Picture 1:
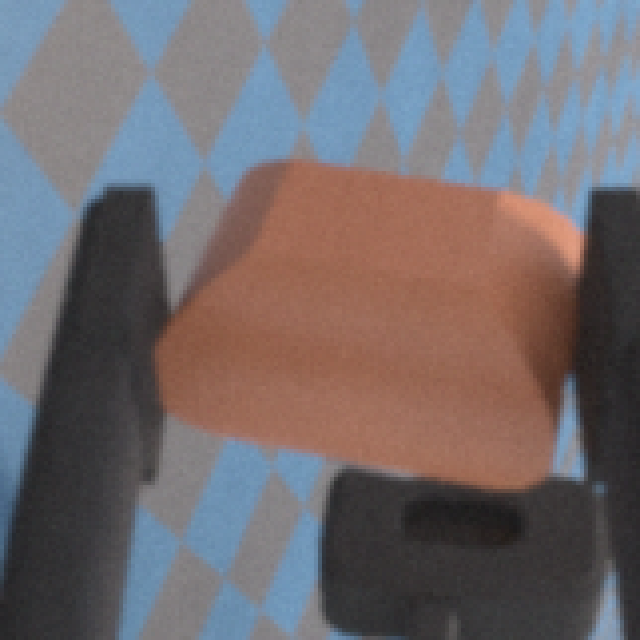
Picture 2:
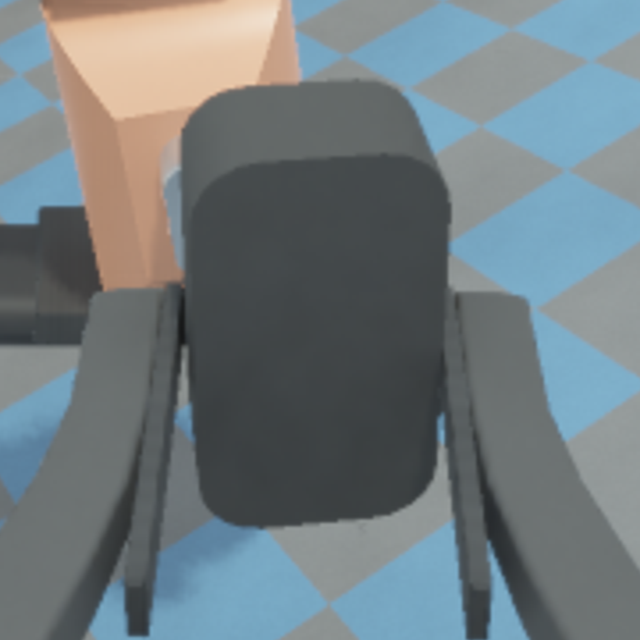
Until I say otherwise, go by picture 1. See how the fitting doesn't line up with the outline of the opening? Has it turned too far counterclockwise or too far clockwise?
clockwise

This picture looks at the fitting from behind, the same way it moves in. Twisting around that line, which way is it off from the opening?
Clockwise.

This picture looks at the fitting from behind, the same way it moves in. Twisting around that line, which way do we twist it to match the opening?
Counterclockwise.

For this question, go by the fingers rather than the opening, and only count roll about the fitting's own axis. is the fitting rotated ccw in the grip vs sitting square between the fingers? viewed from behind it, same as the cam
no

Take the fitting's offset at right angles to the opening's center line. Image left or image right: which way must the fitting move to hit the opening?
Image right

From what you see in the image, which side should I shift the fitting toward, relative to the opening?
The right

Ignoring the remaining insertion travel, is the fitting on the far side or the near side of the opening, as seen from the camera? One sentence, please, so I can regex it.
It is on the near side.

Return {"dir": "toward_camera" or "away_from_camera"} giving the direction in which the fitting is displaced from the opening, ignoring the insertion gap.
{"dir": "toward_camera"}

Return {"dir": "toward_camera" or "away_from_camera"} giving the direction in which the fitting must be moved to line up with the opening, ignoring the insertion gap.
{"dir": "away_from_camera"}
